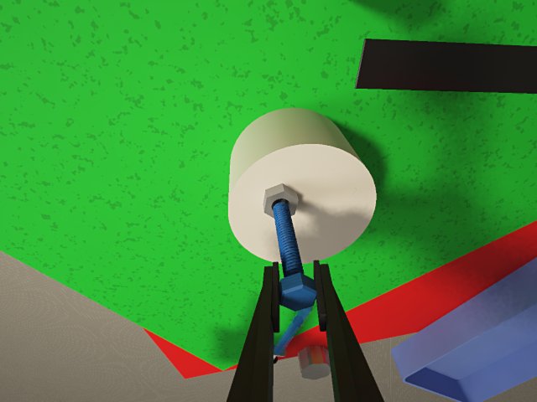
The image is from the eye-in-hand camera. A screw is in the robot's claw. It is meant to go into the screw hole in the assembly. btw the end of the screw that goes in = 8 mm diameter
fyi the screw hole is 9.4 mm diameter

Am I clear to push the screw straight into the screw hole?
Not yet. Move the screw 0.6 mm away from the viewer. Then push it straight in.
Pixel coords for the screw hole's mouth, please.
(281,206)
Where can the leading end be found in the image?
(280,208)
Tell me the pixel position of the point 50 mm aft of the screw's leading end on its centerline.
(297,291)
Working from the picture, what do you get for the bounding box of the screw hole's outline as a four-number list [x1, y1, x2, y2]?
[271, 198, 290, 214]
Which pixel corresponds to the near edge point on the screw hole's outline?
(279,198)
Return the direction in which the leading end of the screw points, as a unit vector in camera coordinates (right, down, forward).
[-0.08, -0.57, 0.82]
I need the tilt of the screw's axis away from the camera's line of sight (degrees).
37°
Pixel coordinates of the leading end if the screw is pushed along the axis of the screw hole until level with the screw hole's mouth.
(280,205)
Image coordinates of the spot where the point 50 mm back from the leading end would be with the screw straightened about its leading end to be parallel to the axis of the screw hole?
(296,292)
